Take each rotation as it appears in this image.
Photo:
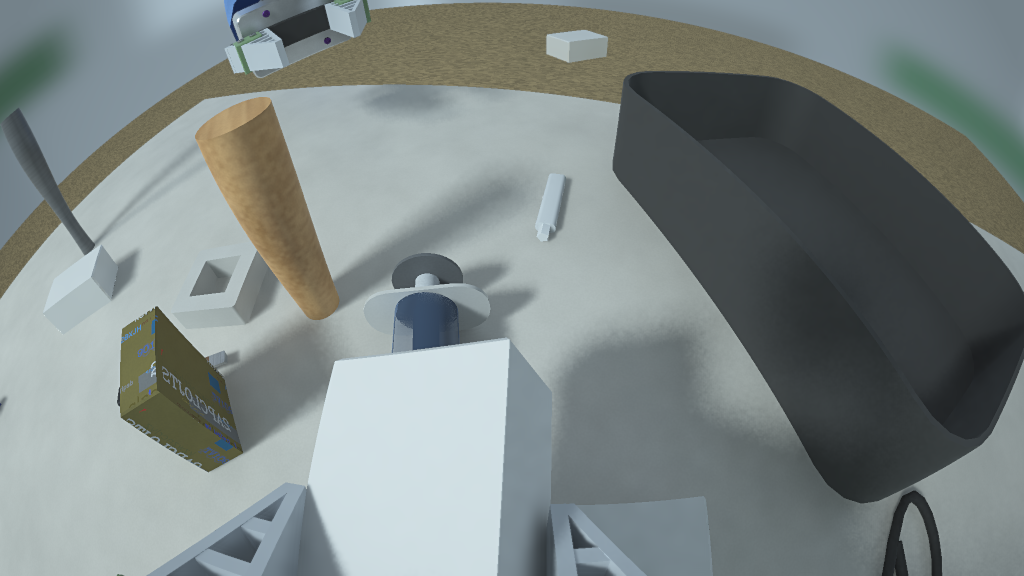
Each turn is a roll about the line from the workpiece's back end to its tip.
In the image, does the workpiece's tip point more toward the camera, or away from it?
away
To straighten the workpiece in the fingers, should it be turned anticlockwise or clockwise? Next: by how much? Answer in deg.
23° clockwise
